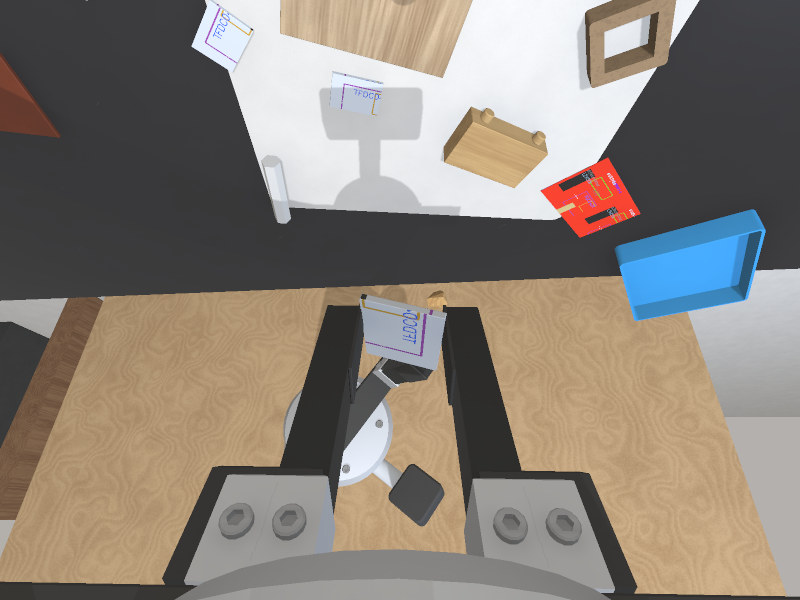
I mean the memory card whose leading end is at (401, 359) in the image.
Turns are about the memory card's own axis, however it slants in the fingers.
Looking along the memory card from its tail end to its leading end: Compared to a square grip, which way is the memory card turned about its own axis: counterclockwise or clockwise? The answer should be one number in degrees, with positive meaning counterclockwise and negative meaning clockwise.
-15
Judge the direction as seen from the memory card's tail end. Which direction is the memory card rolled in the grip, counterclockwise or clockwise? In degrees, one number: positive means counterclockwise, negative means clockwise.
-15
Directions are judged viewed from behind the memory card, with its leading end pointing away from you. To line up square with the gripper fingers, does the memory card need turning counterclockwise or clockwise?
Counterclockwise
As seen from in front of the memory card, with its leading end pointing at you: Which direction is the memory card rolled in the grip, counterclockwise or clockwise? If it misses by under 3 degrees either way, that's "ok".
Counterclockwise
